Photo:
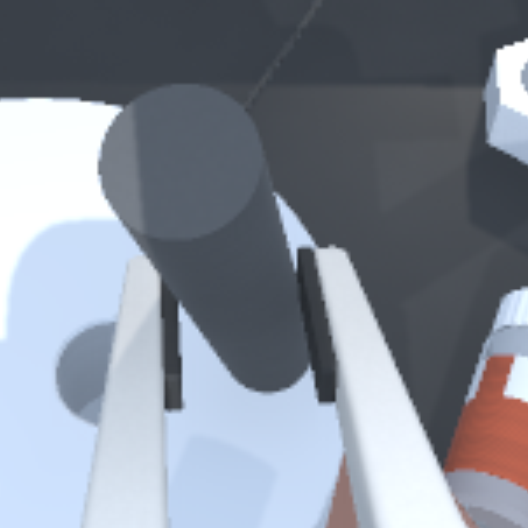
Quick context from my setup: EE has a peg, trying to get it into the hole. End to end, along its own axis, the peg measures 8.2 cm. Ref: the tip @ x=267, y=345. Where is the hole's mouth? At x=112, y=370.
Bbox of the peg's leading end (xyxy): [221, 300, 313, 392]
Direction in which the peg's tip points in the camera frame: [0.14, 0.38, 0.91]
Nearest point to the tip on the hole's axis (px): x=110, y=348
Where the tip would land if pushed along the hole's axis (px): x=265, y=368

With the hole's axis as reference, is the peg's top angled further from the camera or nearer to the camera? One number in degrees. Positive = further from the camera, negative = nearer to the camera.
-17.9

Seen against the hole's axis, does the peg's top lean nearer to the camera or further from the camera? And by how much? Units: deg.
17.9° nearer

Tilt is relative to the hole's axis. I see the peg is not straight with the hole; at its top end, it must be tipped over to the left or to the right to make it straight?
It must be tipped to the right.
